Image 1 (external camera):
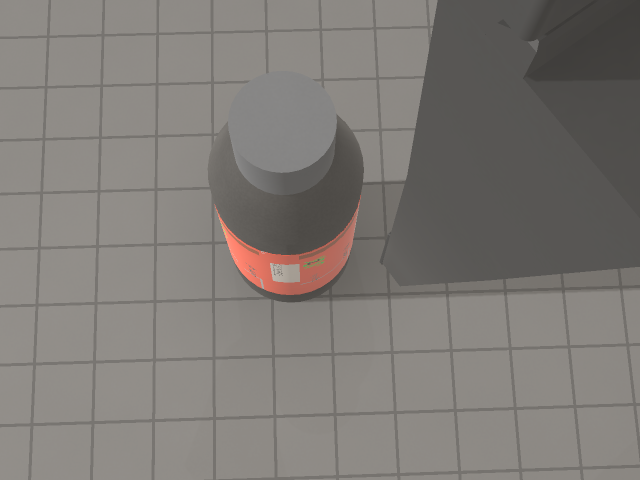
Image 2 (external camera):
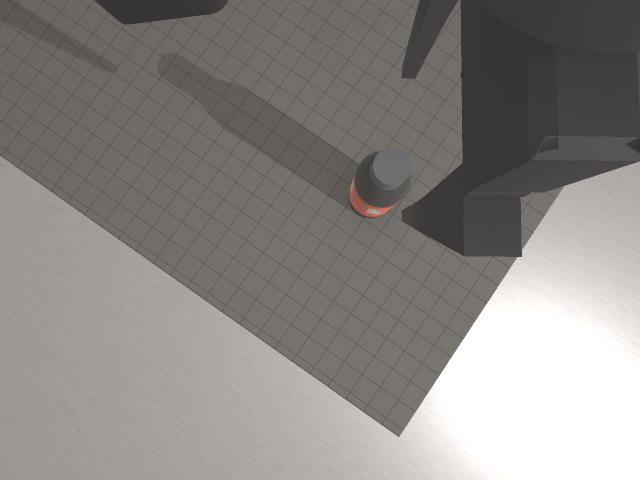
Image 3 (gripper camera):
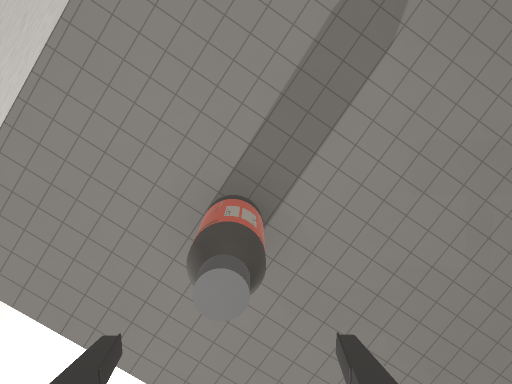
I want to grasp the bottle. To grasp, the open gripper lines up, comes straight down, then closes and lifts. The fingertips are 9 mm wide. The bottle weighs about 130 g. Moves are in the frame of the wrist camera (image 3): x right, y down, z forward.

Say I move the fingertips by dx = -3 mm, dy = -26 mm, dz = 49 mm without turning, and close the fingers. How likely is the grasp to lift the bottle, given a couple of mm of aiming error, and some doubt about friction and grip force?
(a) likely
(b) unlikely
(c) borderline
c
